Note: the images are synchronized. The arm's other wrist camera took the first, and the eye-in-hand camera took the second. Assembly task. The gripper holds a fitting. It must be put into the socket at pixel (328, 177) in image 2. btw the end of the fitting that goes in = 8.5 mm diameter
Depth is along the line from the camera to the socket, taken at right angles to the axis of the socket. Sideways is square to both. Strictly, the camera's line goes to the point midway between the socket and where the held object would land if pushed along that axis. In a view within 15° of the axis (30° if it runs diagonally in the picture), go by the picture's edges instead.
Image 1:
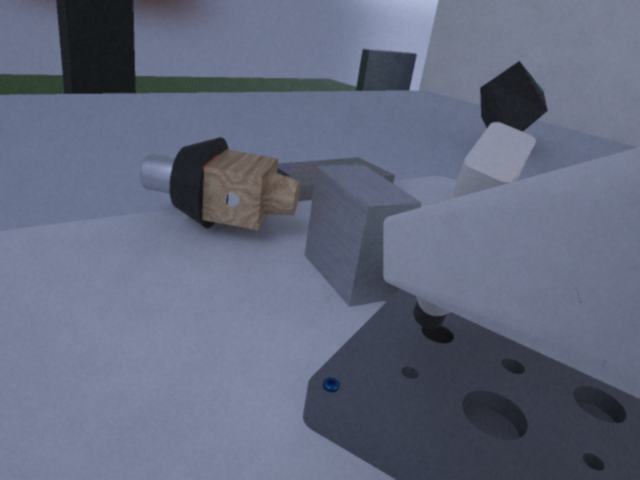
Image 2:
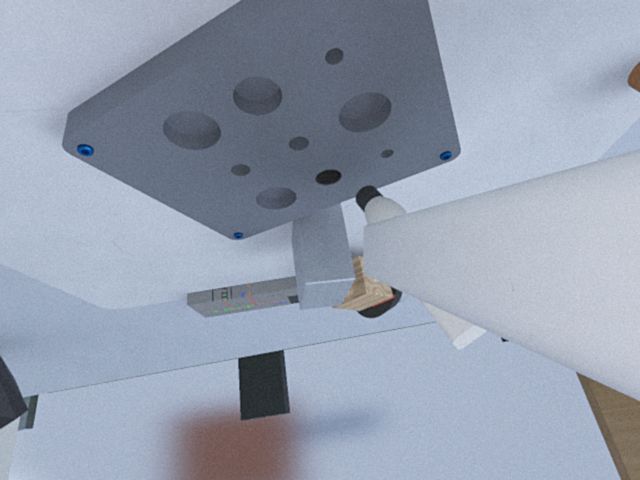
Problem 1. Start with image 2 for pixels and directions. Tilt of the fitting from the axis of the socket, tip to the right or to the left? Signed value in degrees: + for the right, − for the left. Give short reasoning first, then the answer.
Tip at (365, 195)
10 mm back along its center line: (380, 212)
If it were straight, that would be at (371, 220)
The difference has a component of 10.2 px to the right
At about 3.06 px/mm, that's 10.2 / 3.06 = 3.3 mm
Its tail end leans asin(3.3 / 10) = 19° that way, so its tip points to the left
Answer: -19
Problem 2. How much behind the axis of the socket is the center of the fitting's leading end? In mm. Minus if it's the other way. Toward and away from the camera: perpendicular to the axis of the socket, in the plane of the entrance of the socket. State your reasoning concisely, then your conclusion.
Image 2: tip at (365, 195), socket at (328, 177)
Image 1: tip at (428, 315), socket at (437, 333)
Let g be the gap along the axis, d the offset away from image 2's camera, and s the offset to the right in image 2
s ≈ 11.5 mm
In image 2 it looks 8.3 mm out along the axis: 0.82 g + 0.57 d - 0.03 s = 8.3
In image 1 it looks -3.6 mm across the axis (right is positive): -0.9 d - 0.44 s = -3.6
Solving: g = 11.7 mm, d = -1.6 mm
Answer: -1.6
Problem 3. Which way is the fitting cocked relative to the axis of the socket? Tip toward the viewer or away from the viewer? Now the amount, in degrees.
Away, 16°
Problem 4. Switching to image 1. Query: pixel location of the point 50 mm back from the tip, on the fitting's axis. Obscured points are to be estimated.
(487, 182)
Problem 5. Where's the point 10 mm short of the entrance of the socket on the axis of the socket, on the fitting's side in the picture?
(445, 305)
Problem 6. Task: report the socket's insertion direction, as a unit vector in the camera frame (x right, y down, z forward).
[-0.14, 0.89, 0.43]
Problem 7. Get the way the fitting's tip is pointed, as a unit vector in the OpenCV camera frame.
[-0.06, 0.64, 0.77]
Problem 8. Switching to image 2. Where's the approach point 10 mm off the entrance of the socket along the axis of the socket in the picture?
(332, 200)
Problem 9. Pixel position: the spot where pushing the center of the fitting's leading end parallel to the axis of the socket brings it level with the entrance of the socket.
(359, 168)
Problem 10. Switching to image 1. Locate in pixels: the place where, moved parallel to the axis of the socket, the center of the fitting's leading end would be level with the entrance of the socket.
(418, 349)
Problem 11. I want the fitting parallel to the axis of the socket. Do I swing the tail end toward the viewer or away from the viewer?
Away
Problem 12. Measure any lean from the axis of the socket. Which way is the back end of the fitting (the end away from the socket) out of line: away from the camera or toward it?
Toward it
